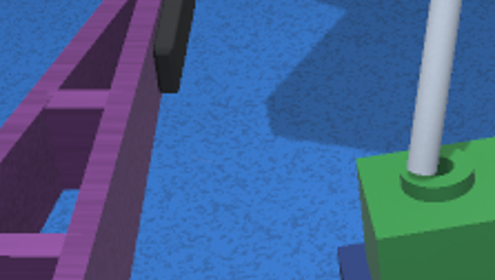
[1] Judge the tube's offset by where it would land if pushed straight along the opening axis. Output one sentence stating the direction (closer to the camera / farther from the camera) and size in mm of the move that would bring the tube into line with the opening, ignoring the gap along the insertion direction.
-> Move it 3 mm farther from the camera.
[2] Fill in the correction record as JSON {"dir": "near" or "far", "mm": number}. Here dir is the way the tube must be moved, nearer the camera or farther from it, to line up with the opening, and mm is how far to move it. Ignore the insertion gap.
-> {"dir": "far", "mm": 3}
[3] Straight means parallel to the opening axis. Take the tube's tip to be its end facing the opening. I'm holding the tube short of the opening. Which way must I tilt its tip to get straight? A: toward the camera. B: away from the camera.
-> B
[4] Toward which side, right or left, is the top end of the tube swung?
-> right
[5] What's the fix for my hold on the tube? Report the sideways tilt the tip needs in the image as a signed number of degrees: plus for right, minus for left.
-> 12°
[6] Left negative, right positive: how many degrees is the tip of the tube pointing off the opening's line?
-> -12°
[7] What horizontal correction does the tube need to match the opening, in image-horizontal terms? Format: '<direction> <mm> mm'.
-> right 4 mm
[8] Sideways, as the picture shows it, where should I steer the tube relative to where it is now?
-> Further right
